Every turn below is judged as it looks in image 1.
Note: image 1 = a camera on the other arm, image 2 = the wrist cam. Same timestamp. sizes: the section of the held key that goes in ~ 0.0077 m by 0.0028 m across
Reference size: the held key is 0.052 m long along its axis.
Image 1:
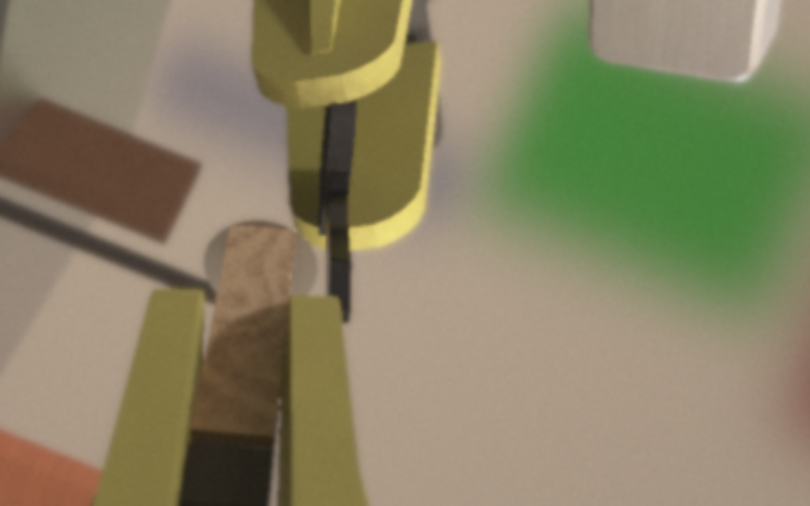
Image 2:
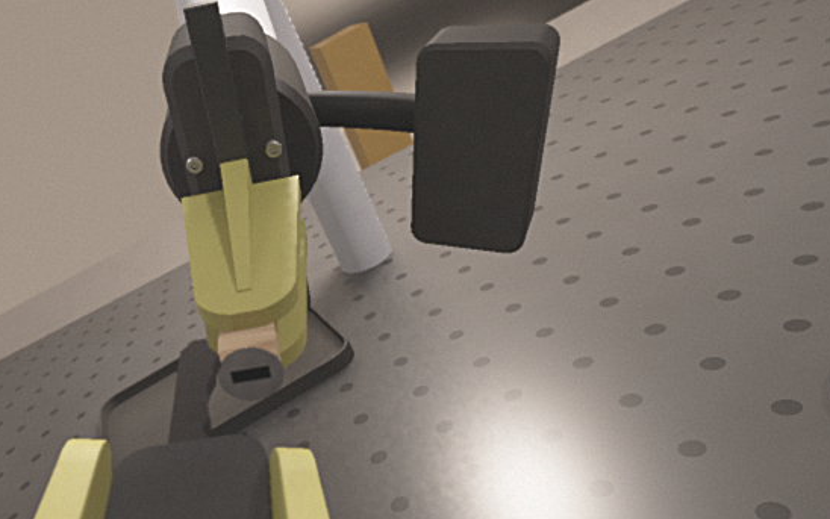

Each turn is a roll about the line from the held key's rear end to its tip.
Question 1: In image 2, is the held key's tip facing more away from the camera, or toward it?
away
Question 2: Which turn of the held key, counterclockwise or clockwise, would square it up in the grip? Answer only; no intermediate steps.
counterclockwise
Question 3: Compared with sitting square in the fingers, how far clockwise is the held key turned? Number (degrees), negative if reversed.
15.9
